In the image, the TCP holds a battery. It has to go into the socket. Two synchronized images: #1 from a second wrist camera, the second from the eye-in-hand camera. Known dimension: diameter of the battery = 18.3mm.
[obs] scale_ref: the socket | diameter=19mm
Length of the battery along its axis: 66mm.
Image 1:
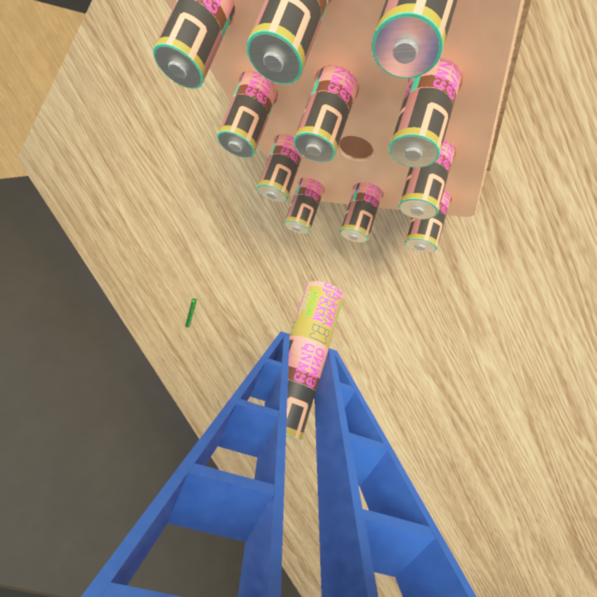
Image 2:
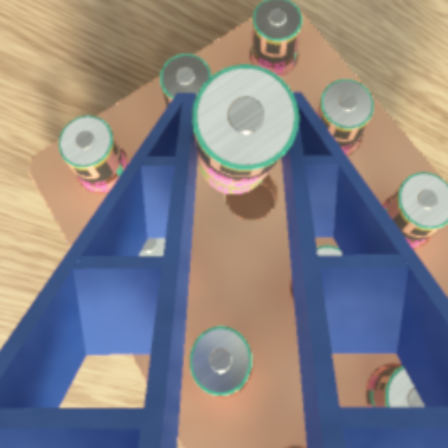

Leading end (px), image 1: x=325, y=290
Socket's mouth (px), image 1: x=355, y=149
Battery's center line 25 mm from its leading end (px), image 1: x=309, y=340
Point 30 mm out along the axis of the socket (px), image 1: x=338, y=198
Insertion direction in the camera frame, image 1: [0.31, -0.93, 0.18]
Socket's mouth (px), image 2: x=251, y=193
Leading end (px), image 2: x=233, y=157
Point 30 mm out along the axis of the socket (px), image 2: x=252, y=170
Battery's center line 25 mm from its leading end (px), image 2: x=237, y=145
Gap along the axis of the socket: 81 mm
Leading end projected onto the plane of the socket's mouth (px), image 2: x=235, y=222
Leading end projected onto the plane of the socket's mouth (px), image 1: x=373, y=142
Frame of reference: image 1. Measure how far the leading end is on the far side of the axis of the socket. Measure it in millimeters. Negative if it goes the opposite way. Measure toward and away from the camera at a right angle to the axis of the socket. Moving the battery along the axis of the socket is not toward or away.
-9
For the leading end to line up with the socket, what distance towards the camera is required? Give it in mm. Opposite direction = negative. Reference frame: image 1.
-9
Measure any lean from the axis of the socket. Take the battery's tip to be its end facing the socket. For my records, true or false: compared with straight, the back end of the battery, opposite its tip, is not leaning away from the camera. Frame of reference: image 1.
True
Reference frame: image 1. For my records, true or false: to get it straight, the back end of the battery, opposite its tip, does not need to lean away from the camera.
False
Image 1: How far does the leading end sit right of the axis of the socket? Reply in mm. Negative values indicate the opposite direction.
8
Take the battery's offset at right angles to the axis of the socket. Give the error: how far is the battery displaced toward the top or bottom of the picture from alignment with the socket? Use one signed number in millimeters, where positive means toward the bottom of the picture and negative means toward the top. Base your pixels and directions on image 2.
+10 mm
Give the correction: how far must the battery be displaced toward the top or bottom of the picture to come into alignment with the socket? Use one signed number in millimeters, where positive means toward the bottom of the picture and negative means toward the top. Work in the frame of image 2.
-10 mm
